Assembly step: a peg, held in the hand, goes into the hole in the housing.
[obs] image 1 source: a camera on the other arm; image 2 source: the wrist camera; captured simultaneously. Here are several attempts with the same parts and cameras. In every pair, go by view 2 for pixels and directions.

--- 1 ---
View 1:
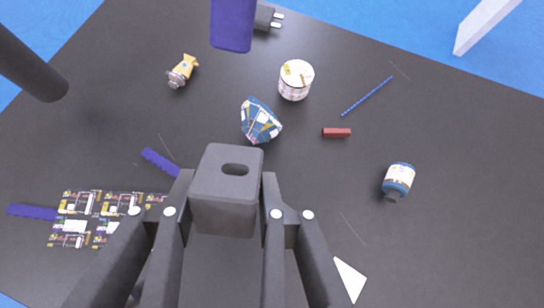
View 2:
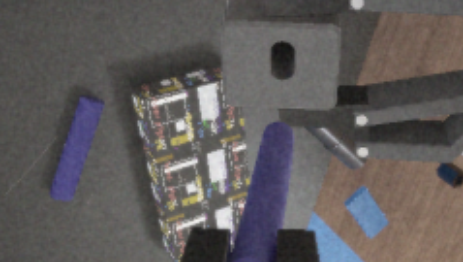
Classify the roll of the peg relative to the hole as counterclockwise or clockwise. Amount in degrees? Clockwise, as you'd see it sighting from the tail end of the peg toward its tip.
0.0°
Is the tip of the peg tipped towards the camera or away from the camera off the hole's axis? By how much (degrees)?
Away, 5.1°
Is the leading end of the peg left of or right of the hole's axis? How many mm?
0.0 mm
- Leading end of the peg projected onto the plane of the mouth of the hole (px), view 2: (282, 66)

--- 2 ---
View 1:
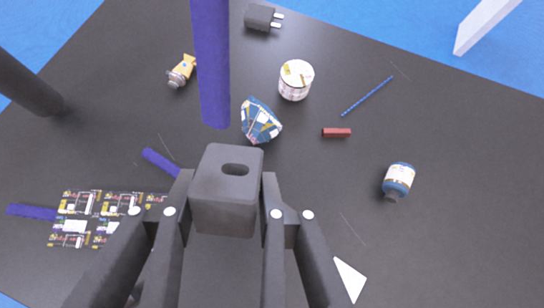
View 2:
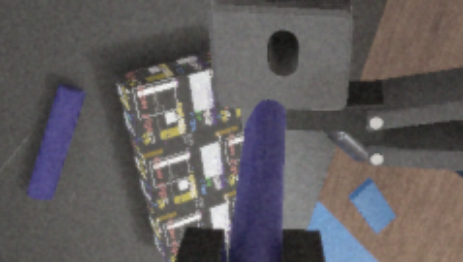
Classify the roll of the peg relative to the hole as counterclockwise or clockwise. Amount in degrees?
Clockwise, 29.1°
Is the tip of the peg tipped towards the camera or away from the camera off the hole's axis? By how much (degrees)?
0.0°
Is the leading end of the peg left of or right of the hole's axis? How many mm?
Left, 4.3 mm
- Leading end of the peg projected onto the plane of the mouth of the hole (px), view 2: (268, 82)

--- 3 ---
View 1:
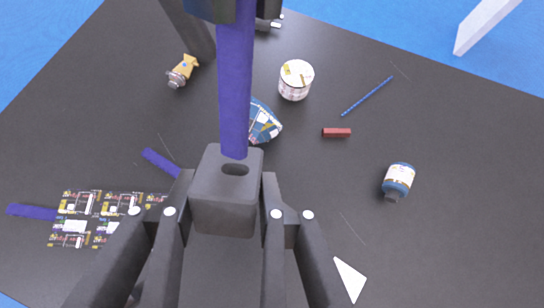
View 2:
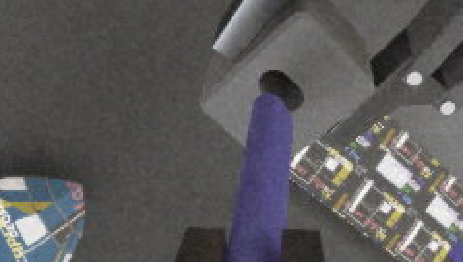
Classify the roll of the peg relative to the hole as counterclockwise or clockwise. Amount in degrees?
Clockwise, 17.7°
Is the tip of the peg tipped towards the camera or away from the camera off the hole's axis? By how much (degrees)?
Towards, 1.3°
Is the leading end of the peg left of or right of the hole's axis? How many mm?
Left, 1.8 mm
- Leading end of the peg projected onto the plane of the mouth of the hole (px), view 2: (274, 102)

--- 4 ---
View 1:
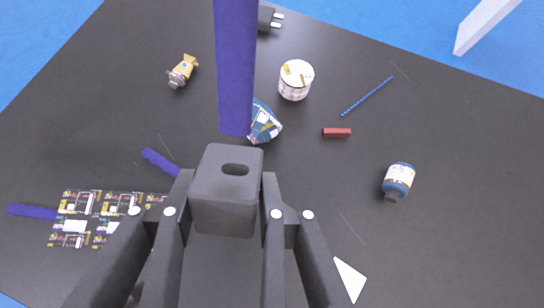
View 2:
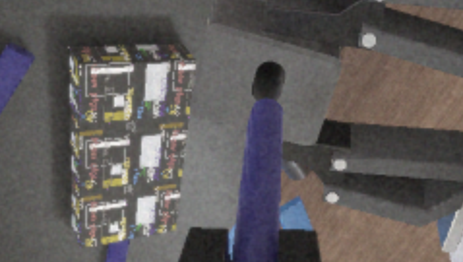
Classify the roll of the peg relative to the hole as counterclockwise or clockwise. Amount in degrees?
0.0°
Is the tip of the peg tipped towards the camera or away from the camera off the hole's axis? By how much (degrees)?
0.0°
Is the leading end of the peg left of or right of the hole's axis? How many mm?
Left, 0.2 mm
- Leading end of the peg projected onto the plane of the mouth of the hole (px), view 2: (268, 83)

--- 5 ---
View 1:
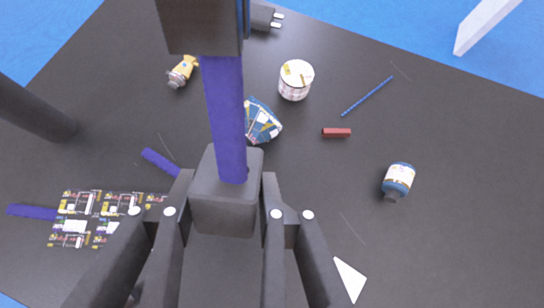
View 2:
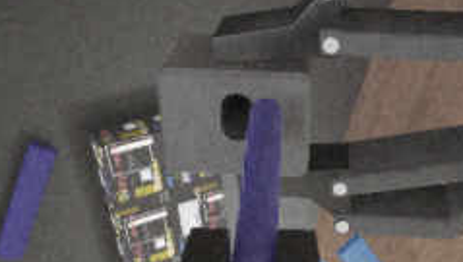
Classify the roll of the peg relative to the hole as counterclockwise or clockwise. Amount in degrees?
Clockwise, 9.4°
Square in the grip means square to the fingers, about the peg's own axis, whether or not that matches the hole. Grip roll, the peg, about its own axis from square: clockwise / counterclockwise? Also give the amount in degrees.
Clockwise, 9.4°
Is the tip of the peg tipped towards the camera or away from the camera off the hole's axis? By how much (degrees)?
Towards, 4.1°
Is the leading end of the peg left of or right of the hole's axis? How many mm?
Right, 8.2 mm
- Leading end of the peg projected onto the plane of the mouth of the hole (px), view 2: (265, 117)
